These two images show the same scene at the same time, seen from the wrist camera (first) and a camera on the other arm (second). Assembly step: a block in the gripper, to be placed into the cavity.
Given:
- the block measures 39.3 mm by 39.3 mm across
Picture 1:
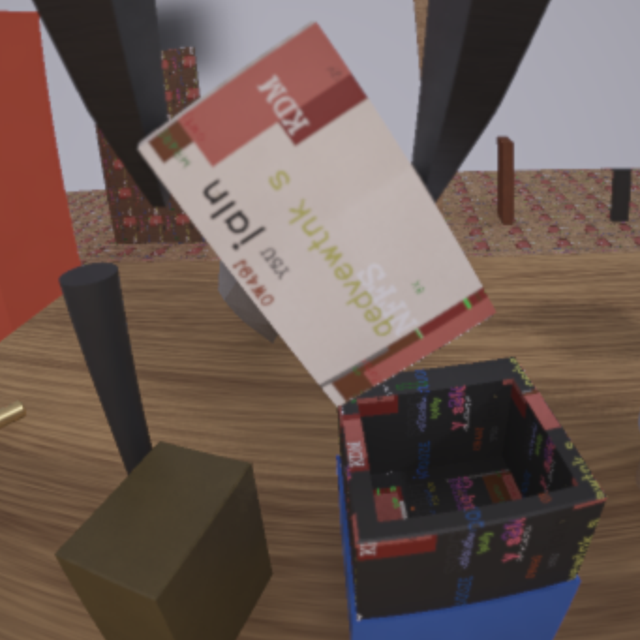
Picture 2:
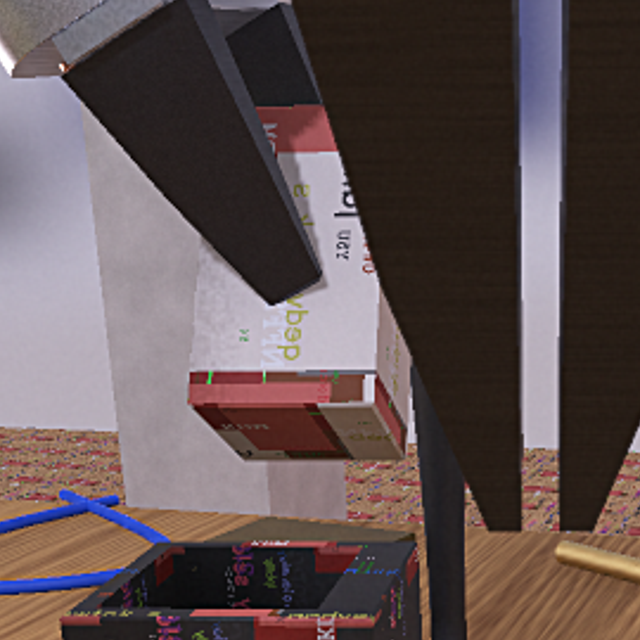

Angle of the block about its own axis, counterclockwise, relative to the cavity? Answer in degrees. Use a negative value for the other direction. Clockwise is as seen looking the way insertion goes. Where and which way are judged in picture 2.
0

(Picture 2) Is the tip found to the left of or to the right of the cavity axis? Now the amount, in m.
0.0165 m right

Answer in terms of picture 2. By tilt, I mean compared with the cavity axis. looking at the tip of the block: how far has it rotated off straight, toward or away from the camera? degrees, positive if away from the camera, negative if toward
-28°

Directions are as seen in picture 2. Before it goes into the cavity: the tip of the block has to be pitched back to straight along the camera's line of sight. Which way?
Away from the lens

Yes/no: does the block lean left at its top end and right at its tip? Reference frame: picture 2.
no

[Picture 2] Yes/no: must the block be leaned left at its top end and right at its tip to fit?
yes

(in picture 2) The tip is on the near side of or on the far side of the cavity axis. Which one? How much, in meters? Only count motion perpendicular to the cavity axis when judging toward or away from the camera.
0.0080 m to the far side

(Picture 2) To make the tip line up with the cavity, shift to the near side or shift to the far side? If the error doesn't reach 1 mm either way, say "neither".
near side

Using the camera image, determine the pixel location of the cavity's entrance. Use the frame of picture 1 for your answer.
(458, 440)

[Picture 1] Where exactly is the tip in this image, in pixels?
(401, 321)

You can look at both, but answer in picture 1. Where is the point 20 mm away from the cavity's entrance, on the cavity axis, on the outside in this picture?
(463, 374)

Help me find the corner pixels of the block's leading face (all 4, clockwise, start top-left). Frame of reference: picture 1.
(330, 325), (447, 252), (493, 314), (341, 405)

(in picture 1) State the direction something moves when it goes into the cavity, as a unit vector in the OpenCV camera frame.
[0.10, 0.95, 0.30]

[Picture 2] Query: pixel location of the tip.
(303, 435)

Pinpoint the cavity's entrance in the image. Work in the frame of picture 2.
(238, 575)

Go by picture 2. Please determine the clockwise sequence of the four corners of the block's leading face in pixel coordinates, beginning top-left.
(191, 408), (371, 406), (403, 460), (244, 461)

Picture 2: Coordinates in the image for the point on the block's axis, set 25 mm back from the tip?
(309, 329)

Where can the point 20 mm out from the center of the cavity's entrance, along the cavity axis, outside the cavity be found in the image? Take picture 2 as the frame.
(230, 486)

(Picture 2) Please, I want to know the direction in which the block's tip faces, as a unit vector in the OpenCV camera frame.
[-0.03, 0.98, -0.20]

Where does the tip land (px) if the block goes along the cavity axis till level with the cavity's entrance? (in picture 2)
(312, 559)

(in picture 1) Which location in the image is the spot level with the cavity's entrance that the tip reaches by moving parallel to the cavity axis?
(400, 415)

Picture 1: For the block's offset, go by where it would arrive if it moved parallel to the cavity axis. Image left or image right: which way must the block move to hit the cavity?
Image right
